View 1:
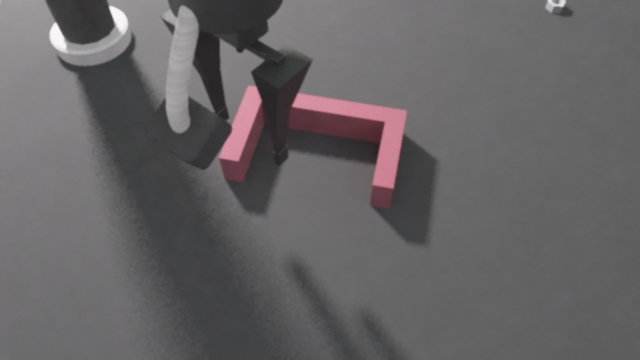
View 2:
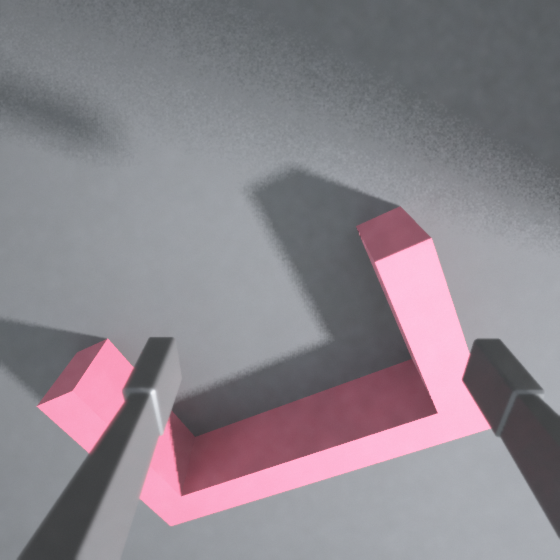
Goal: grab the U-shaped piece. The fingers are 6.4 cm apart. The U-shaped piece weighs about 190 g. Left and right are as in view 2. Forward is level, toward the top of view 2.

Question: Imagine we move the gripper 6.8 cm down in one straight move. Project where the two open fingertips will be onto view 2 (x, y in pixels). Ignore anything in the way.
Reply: [221, 242] and [387, 242]

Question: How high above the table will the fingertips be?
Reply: 1.3 cm

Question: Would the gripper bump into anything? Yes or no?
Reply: Yes

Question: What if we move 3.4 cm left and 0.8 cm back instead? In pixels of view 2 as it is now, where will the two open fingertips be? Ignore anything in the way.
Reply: [38, 386] and [312, 388]

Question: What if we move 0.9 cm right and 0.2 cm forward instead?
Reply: [217, 352] and [506, 353]
